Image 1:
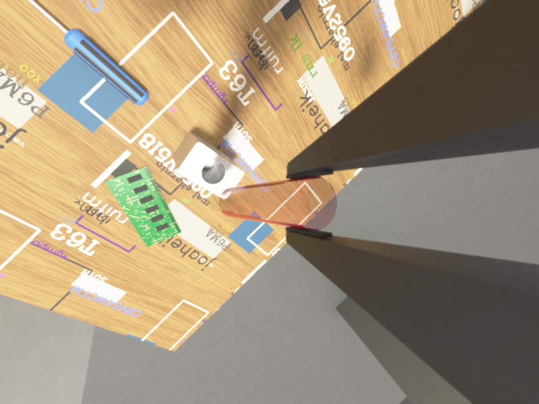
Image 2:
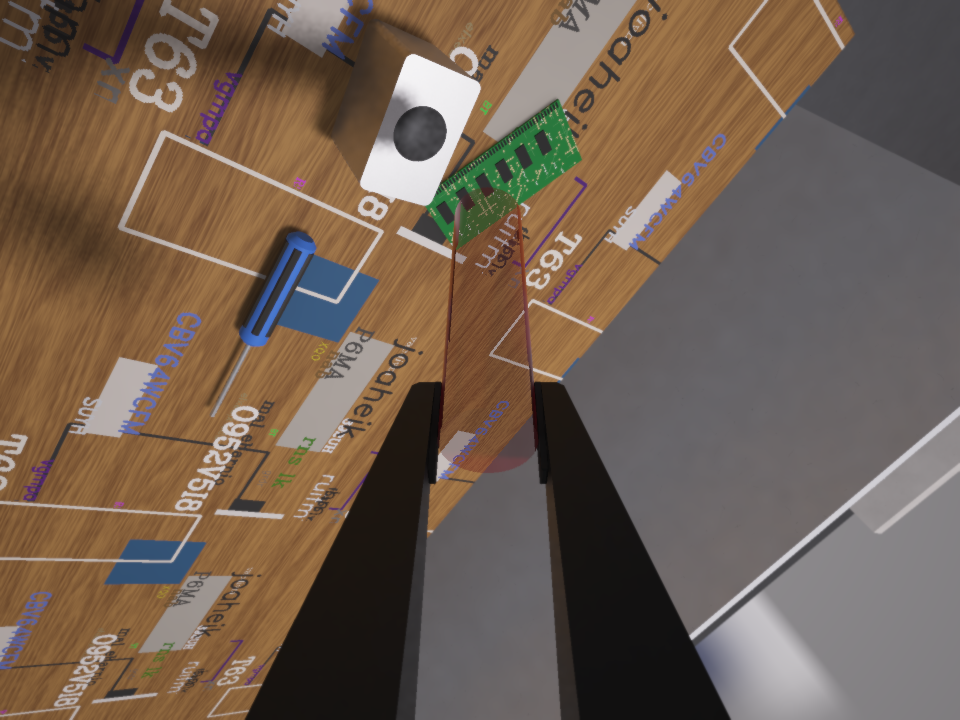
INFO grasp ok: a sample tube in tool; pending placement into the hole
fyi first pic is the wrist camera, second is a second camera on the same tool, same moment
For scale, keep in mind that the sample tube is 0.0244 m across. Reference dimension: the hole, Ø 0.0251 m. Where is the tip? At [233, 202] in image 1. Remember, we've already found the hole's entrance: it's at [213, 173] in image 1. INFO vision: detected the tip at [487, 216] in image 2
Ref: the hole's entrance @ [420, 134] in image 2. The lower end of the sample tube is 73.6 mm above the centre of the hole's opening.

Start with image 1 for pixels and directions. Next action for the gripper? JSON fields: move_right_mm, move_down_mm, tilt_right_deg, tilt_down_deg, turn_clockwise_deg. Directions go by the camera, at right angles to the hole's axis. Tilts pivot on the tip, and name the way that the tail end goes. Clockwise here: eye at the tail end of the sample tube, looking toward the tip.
{"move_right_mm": 0.9, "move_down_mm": 0.6, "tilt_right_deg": -6, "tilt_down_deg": 23, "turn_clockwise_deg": 0}

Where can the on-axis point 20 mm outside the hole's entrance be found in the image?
[218, 179]

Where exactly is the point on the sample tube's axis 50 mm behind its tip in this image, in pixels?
[260, 202]

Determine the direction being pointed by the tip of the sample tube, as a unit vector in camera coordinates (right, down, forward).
[-0.47, 0.00, 0.88]

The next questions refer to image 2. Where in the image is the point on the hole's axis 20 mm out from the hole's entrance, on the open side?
[436, 153]

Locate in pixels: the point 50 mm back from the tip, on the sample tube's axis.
[487, 298]

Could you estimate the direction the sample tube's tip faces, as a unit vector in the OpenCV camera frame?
[0.00, -0.68, 0.73]

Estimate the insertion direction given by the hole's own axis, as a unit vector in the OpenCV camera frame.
[-0.41, -0.63, 0.65]

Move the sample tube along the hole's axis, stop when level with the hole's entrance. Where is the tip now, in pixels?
[419, 137]

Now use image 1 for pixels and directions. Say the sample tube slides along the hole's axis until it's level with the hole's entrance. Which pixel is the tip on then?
[212, 172]
